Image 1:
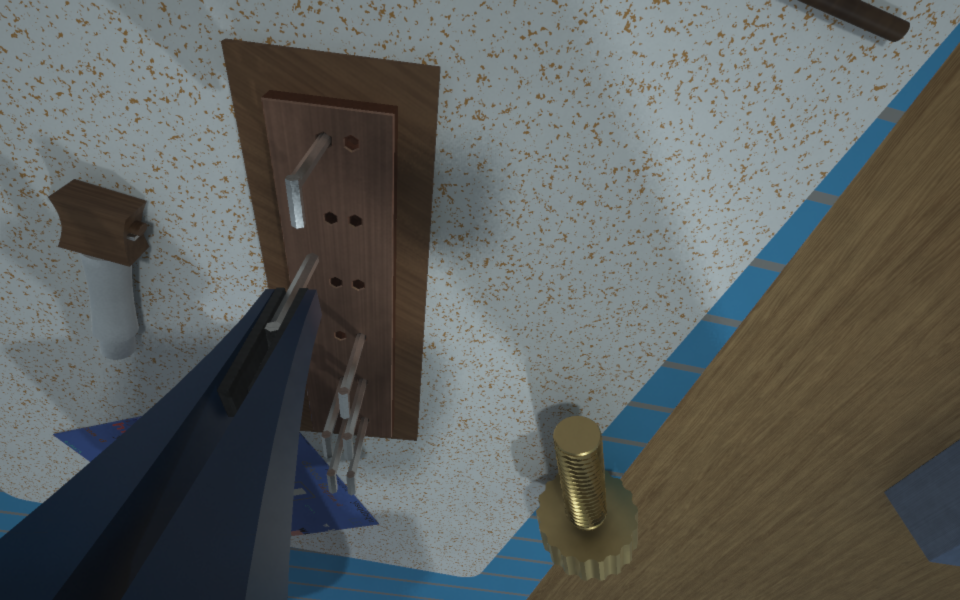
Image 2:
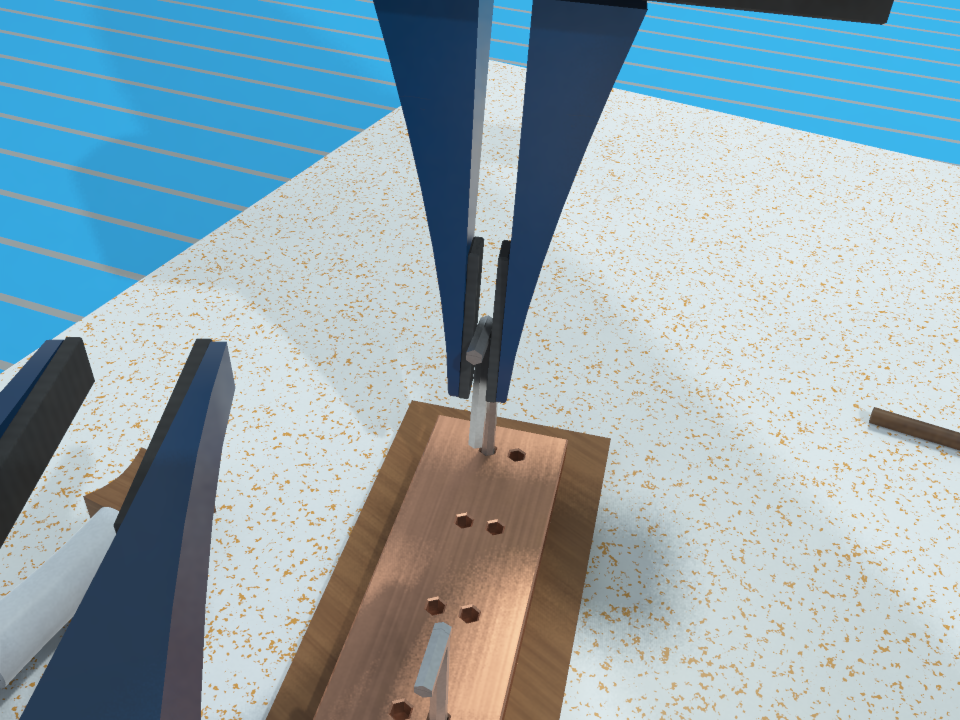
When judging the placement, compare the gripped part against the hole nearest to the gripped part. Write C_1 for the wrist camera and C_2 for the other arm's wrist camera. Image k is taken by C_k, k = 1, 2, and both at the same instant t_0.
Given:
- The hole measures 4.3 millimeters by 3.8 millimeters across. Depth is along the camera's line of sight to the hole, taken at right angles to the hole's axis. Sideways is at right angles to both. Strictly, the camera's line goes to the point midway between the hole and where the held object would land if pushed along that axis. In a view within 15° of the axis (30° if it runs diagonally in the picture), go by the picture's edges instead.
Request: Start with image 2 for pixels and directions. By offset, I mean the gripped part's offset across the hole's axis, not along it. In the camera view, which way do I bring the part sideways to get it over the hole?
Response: To the left

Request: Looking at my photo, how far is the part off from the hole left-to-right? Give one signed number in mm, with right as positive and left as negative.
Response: +2 mm

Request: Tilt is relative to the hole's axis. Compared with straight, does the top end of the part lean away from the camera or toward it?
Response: away

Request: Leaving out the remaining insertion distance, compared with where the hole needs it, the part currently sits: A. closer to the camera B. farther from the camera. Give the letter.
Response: B

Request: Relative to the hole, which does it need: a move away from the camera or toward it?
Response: toward

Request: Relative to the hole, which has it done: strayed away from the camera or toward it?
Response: away
